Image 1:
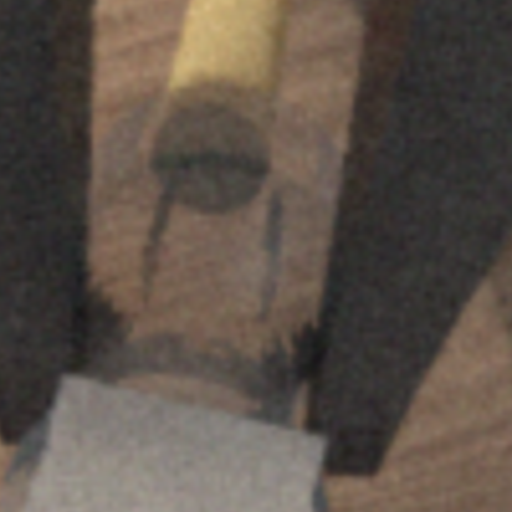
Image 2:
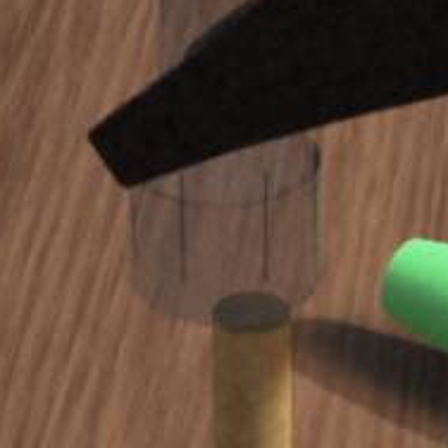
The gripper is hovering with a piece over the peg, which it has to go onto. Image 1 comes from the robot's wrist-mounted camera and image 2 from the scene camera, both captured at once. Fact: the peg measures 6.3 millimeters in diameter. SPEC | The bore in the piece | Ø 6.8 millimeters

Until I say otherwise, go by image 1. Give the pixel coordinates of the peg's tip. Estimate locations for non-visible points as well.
(210, 159)
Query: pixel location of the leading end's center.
(220, 216)
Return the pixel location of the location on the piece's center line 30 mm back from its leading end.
(174, 470)
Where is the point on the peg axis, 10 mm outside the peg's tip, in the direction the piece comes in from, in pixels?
(196, 226)
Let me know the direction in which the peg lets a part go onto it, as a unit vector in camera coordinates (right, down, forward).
[-0.01, -0.42, 0.91]
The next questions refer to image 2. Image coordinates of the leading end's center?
(224, 276)
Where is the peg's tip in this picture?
(251, 312)
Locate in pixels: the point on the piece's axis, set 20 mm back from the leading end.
(222, 53)
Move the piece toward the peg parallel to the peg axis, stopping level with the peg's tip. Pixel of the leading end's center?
(225, 311)
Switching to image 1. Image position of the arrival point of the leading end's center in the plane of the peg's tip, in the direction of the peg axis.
(223, 194)
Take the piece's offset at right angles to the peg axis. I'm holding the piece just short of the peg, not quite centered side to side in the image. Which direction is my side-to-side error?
Rightward.
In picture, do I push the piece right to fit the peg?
No
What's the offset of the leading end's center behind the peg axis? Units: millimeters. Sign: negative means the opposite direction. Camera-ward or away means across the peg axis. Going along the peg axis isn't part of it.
1.8
